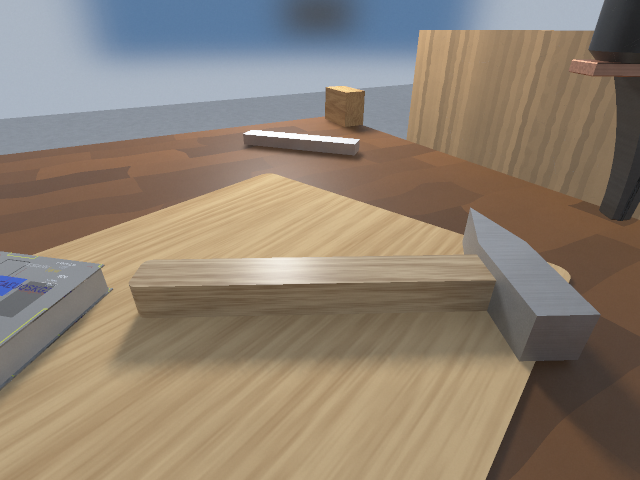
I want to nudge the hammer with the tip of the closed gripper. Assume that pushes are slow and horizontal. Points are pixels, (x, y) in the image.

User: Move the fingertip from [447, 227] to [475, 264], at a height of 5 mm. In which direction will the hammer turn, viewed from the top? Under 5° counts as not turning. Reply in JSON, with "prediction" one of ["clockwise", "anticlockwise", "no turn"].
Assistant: {"prediction": "clockwise"}
